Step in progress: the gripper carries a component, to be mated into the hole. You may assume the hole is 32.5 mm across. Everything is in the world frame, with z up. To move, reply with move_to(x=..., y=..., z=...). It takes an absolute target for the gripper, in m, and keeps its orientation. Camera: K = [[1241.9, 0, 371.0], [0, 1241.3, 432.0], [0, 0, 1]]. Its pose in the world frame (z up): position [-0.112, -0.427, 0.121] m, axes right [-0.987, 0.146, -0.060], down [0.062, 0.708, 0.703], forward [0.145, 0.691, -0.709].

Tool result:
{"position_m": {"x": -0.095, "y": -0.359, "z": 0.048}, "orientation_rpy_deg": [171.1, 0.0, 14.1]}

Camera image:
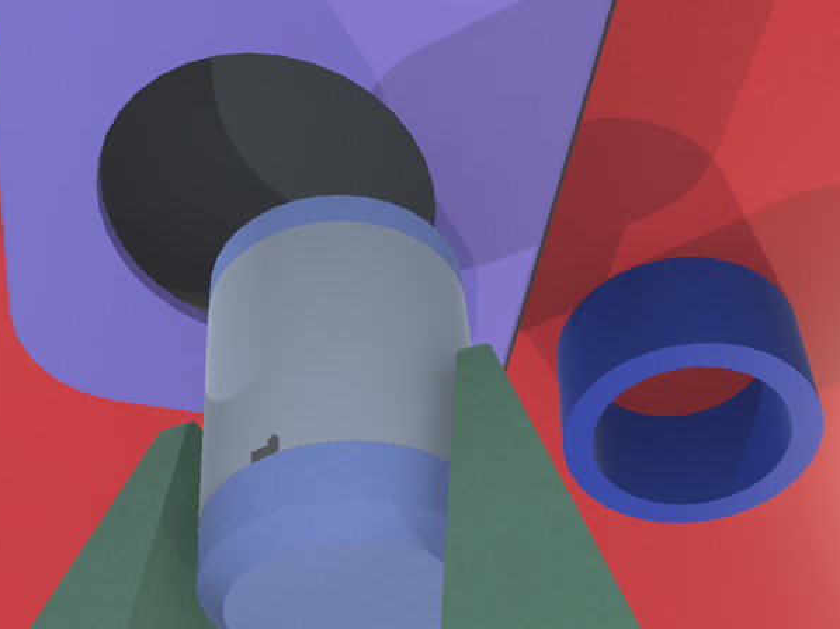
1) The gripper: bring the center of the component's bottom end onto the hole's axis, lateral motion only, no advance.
move_to(x=-0.088, y=-0.361, z=0.048)
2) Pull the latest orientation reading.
[171.1, 0.0, 14.1]
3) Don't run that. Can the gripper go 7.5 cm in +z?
move_to(x=-0.095, y=-0.359, z=0.123)
